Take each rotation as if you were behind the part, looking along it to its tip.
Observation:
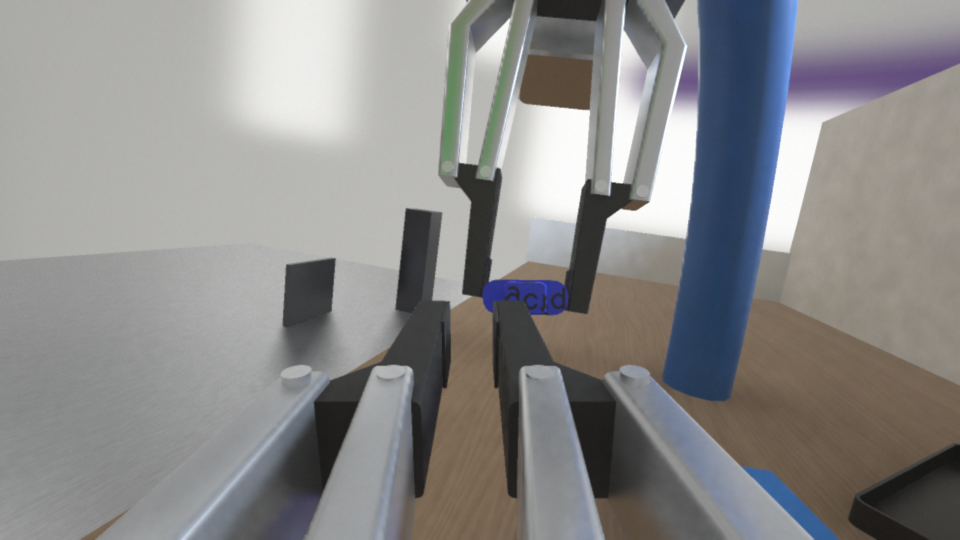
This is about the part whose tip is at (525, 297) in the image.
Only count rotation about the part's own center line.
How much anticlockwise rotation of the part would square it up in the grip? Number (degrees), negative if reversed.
+8

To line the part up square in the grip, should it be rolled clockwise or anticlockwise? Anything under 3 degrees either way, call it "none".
Anticlockwise
